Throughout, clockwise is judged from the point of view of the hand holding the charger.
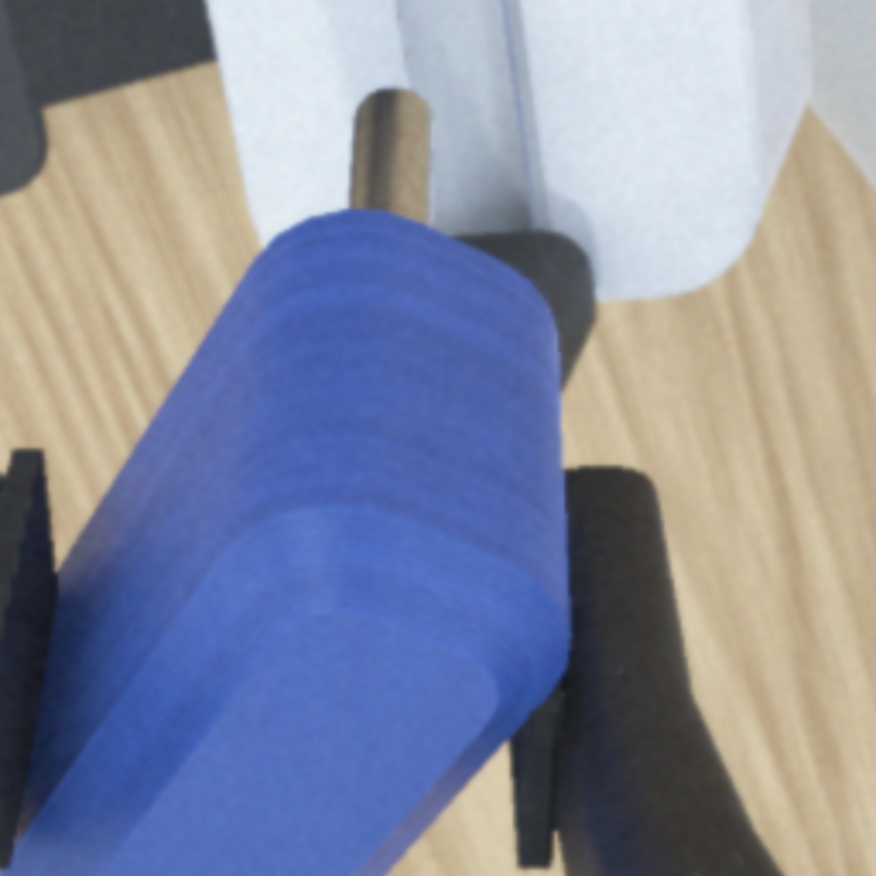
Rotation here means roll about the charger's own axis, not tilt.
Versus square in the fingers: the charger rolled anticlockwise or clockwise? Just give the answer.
Clockwise

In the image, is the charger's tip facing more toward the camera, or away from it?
Away

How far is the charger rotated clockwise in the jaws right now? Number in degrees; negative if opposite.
29
